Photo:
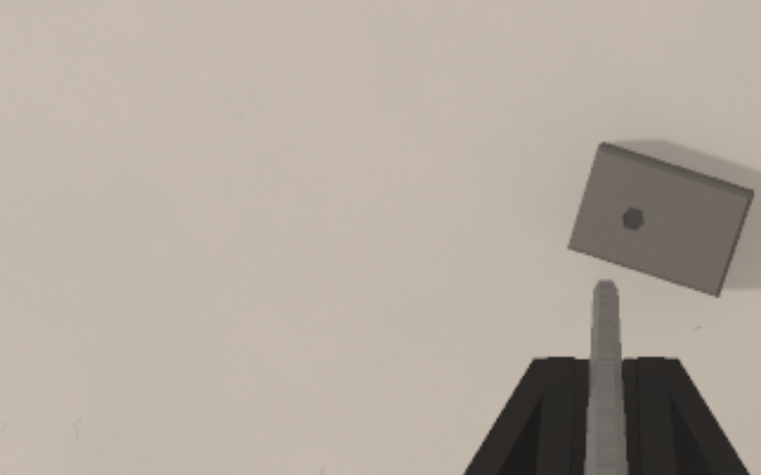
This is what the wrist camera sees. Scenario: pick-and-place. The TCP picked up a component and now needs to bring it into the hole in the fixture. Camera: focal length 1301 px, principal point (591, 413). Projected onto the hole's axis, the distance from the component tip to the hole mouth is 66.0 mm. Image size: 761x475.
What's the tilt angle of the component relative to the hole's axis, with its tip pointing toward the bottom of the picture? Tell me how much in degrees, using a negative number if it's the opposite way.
-2

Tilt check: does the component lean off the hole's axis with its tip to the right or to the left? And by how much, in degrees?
left, 6°

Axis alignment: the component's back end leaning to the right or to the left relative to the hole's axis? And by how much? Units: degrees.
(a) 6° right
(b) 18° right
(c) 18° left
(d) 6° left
a

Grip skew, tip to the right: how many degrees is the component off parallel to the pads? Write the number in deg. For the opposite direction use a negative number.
0

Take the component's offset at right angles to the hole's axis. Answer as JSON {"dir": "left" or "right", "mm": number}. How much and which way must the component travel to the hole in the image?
{"dir": "left", "mm": 2.1}

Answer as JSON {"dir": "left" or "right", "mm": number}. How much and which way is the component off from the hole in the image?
{"dir": "right", "mm": 2.1}

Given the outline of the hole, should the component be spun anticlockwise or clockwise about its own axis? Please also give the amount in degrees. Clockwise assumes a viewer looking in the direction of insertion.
Hard to tell from this view: somewhere between 30° clockwise and 1° anticlockwise. A closer look or another angle would help.

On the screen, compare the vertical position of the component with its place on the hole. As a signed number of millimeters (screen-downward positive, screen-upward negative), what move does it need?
-1.3 mm

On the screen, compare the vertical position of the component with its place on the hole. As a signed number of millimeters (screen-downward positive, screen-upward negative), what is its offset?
+1.3 mm

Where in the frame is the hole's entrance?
(633, 219)

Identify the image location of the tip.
(605, 290)

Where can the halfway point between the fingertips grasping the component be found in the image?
(605, 383)

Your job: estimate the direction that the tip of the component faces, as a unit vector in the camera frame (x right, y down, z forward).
[0.01, -0.29, 0.96]

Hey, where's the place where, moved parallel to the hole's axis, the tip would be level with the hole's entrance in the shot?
(645, 226)
